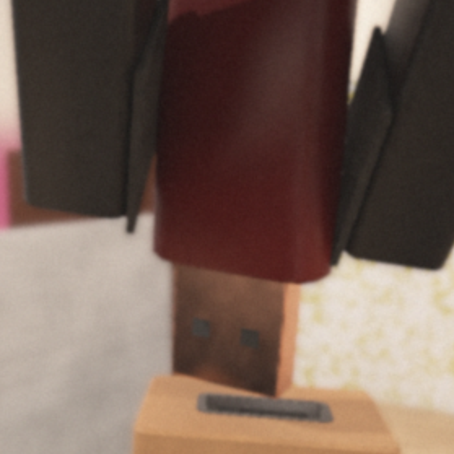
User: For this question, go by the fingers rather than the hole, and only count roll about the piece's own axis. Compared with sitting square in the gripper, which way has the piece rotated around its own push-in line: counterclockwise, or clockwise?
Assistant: It has rotated clockwise, by 25 degrees.
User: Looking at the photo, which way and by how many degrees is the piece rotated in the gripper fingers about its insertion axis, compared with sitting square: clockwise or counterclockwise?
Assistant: clockwise, 25°
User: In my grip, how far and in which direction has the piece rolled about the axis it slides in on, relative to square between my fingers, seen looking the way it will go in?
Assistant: 25° clockwise
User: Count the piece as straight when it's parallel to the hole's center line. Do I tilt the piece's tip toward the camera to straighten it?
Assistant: Yes.
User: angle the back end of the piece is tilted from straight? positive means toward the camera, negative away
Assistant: +5°
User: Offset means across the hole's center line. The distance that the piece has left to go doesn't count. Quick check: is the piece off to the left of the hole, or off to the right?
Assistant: It's off to the left.
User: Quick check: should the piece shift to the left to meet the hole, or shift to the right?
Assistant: It should shift to the right.
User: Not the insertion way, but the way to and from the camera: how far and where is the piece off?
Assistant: 2.8 mm too close to the camera
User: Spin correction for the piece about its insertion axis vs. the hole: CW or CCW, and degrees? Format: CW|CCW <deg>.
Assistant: CCW 24
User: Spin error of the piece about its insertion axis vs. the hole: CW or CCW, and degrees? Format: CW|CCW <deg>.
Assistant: CW 24
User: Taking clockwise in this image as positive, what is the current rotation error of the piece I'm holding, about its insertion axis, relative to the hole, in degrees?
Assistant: +24°
